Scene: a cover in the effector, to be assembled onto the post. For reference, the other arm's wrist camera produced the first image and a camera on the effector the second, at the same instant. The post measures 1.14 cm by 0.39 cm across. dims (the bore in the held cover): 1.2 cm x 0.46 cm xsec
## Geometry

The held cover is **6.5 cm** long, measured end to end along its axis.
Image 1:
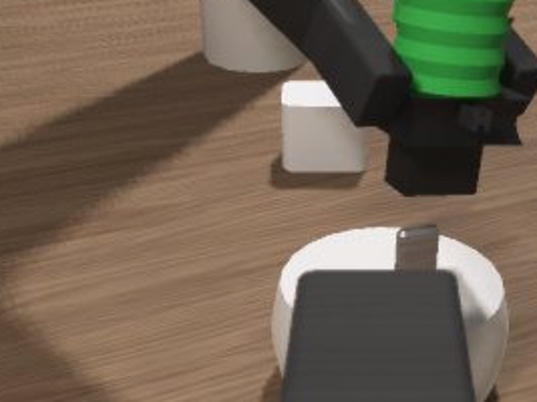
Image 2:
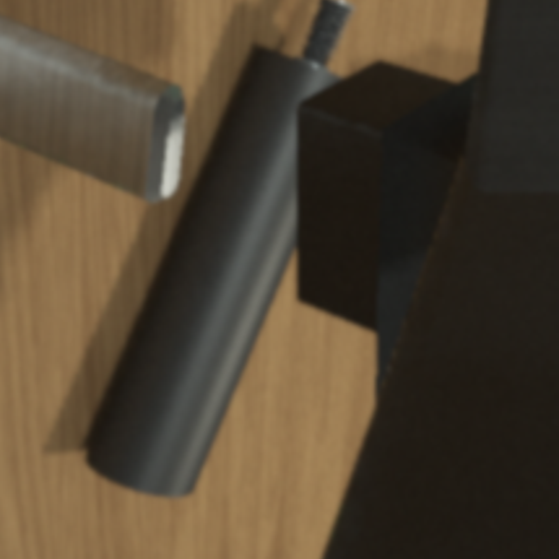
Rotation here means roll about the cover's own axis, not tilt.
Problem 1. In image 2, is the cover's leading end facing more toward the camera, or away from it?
away

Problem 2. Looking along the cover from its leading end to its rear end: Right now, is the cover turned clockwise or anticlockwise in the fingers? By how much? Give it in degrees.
anticlockwise, 12.2 degrees

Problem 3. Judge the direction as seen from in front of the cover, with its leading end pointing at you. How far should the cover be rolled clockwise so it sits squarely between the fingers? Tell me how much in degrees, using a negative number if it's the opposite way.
12.2

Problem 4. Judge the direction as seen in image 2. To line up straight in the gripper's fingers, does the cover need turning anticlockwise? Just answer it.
yes

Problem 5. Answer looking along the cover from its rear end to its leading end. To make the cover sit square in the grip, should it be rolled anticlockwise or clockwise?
anticlockwise
